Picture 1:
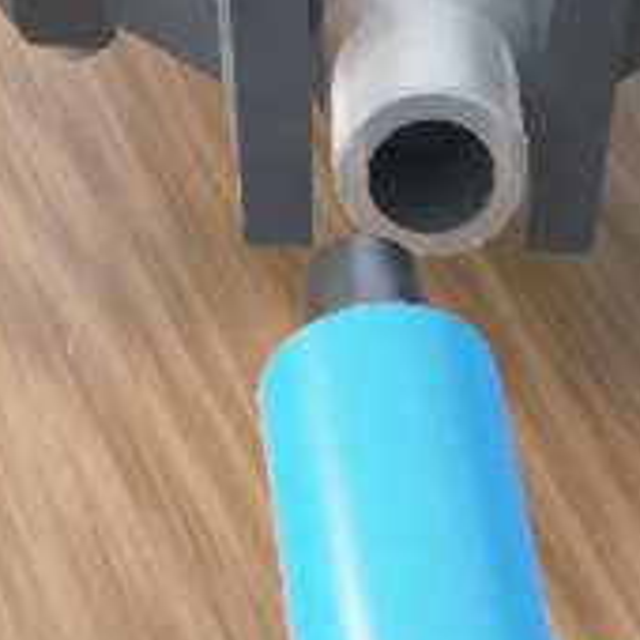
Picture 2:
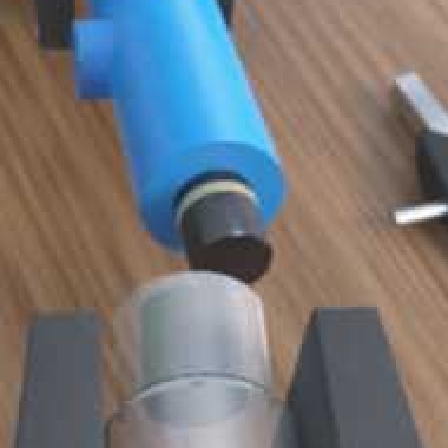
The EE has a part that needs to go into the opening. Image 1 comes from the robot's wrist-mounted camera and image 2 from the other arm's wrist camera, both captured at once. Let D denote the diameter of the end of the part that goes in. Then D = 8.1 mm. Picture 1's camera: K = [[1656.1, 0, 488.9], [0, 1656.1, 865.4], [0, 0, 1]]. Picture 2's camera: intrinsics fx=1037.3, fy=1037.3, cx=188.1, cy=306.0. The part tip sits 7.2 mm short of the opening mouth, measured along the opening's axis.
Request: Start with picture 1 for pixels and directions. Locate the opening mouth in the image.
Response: (431, 178)
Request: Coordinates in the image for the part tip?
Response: (359, 279)
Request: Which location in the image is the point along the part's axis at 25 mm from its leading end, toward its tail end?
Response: (415, 604)
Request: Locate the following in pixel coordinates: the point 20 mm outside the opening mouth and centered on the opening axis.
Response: (445, 386)
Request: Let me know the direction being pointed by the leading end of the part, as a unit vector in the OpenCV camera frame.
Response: [-0.16, -0.90, 0.40]
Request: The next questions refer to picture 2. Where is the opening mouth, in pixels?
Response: (188, 312)
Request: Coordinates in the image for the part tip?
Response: (232, 264)
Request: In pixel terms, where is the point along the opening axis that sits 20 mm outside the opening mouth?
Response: (174, 146)
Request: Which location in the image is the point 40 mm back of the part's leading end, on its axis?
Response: (159, 31)
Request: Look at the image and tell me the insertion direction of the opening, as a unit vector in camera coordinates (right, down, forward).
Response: [0.07, 0.82, -0.57]
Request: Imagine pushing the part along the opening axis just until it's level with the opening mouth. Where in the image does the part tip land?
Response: (240, 327)
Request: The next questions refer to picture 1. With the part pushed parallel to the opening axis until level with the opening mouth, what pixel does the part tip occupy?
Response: (357, 209)
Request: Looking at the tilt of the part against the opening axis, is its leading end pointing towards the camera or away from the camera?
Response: towards
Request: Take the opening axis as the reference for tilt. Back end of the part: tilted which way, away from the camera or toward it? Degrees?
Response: Away from the camera, 9°
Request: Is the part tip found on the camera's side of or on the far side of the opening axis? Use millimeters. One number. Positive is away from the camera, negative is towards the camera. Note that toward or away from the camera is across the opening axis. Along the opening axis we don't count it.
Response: +2.2
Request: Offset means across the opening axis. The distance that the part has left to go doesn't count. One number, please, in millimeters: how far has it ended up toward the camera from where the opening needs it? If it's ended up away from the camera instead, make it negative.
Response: -2.2 mm
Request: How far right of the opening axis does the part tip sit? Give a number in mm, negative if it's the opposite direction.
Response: -5.0
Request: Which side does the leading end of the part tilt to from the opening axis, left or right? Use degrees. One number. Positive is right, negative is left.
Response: -6
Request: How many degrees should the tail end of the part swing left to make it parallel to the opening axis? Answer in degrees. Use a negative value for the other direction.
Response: +6
